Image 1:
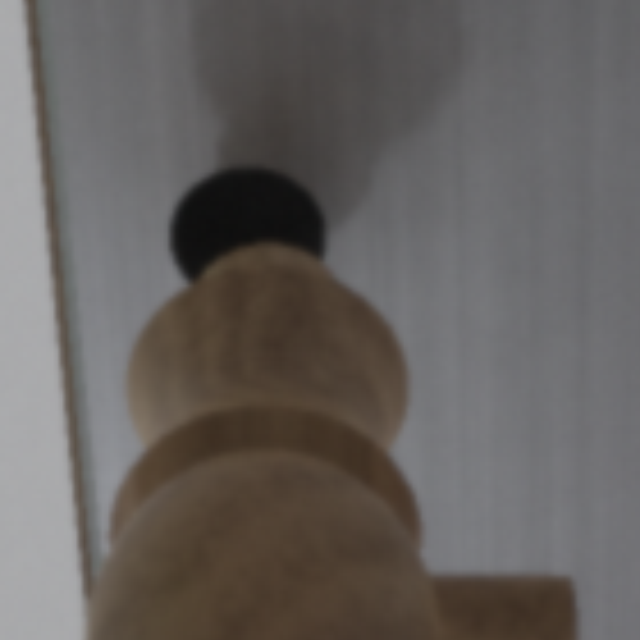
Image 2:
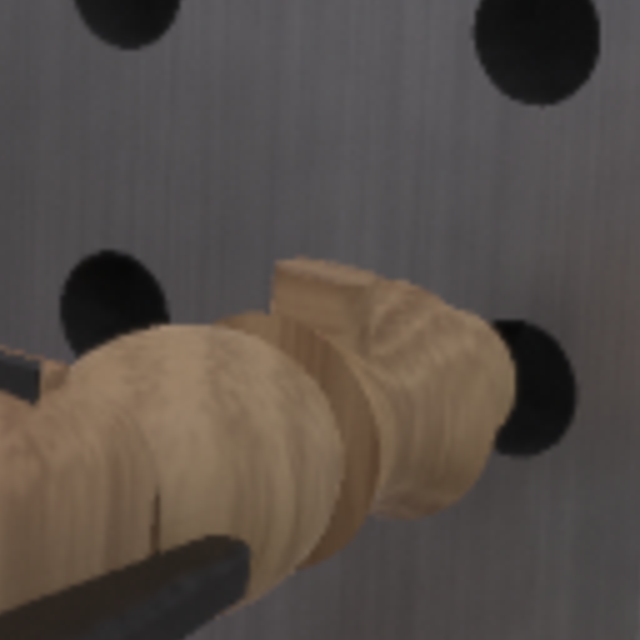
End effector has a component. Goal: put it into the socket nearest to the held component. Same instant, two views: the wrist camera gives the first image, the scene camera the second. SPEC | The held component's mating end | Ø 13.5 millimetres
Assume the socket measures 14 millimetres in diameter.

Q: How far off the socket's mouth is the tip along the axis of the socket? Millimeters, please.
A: 8.8 mm
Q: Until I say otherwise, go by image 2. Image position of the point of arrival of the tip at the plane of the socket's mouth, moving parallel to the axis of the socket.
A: x=500, y=360
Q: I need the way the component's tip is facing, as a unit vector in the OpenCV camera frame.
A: [0.42, -0.15, 0.90]
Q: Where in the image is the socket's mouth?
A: x=514, y=388
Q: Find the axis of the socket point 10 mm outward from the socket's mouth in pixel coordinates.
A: x=465, y=406
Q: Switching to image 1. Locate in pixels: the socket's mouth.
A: x=248, y=237
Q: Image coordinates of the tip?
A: x=269, y=311
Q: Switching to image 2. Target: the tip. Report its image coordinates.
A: x=456, y=376
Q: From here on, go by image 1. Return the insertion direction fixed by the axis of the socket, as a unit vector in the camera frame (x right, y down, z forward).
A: [0.00, -0.44, 0.90]
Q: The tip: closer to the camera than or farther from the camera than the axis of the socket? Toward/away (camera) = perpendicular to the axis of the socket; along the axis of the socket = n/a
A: farther
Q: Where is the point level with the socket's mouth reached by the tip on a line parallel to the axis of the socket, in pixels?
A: x=269, y=262
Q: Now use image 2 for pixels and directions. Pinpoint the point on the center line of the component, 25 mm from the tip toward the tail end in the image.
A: x=317, y=425
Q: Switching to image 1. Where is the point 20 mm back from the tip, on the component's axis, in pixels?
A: x=267, y=439
